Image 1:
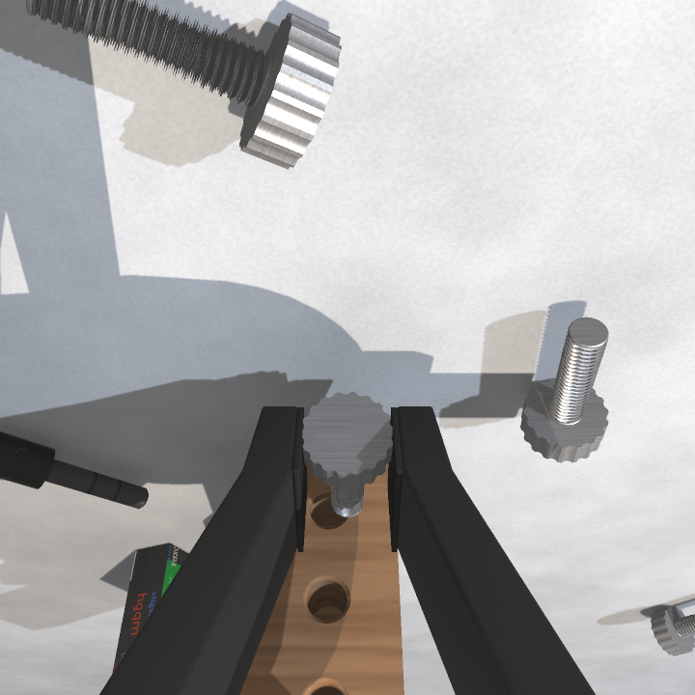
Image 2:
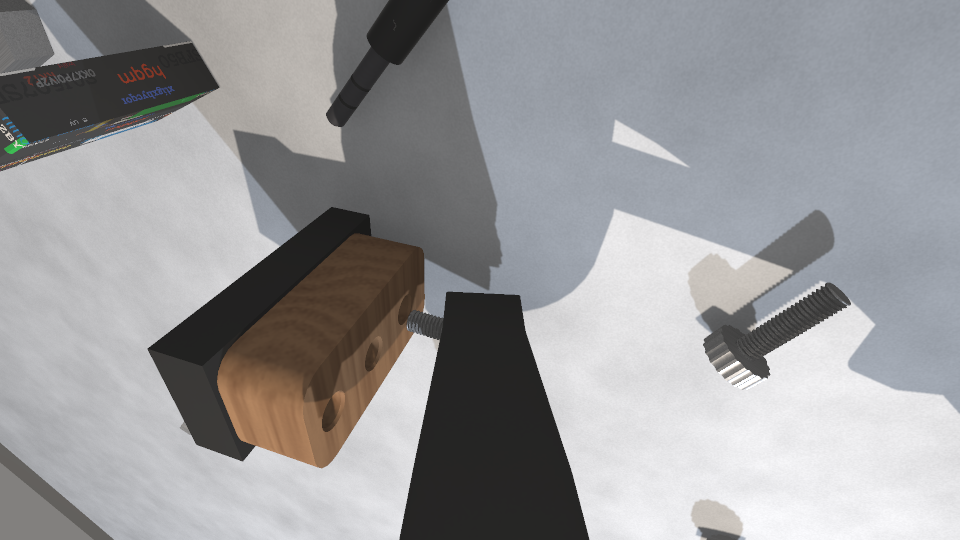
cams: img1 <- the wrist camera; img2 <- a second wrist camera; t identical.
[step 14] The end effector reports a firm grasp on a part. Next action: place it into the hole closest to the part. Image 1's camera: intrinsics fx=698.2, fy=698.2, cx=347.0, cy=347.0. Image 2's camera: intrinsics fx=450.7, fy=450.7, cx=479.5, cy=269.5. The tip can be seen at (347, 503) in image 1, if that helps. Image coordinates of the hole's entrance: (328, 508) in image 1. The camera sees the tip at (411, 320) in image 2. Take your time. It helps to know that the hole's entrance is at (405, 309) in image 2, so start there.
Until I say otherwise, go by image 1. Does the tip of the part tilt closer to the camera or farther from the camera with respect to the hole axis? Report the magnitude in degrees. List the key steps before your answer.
Tip at (347, 503)
30 mm back along its center line: (347, 447)
If it were straight, that would be at (347, 442)
The difference has a component of 5.1 px closer to the camera
At about 4.12 px/mm, that's 5.1 / 4.12 = 1.2 mm
Its tail end leans asin(1.2 / 30) = 2° that way, so its tip points farther from the camera
Final answer: 2° farther
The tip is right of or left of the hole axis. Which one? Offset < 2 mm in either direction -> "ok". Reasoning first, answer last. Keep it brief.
Tip at (347, 503), hole at (328, 508)
Gap along the axis ≈ 1.9 mm
Pushed straight in, it lands at (347, 506)
Its miss has a component of 19.0 px right
Scale that way ≈ 4.01 px/mm
Offset = 19.0 / 4.01 = 4.7 mm
Final answer: Right
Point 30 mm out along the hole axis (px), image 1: (325, 448)
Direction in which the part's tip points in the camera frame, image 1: [0.00, 0.58, 0.82]
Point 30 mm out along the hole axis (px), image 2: (488, 330)
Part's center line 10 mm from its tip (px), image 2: (437, 327)
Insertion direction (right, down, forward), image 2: [-0.95, -0.22, 0.21]
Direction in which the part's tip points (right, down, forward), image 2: [-0.94, -0.24, 0.24]
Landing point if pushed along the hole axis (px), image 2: (406, 318)
